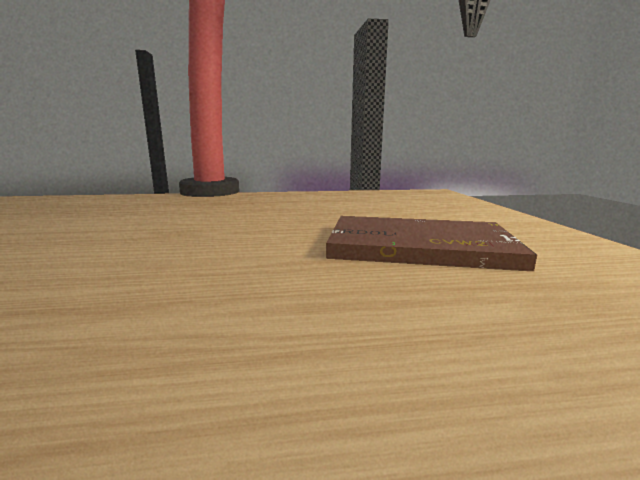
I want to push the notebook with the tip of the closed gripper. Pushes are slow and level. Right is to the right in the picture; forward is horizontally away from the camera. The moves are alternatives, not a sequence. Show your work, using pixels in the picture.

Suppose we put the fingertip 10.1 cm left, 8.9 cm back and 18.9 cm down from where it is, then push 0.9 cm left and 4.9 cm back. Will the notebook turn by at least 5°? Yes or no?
Center of mass: (419, 238)
Path: (385, 216) to (386, 227)
Looking along the push, its line passes 2.7 cm right of the center of mass.
Pushing on the right turns it counterclockwise.
Answer: Yes

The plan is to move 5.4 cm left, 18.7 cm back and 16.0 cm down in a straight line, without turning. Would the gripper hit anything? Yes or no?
Path of the gripper's tip: (470, 36) to (473, 207)
Height above the table: 19.6 cm to 3.6 cm
Nothing is in the way.
Answer: No
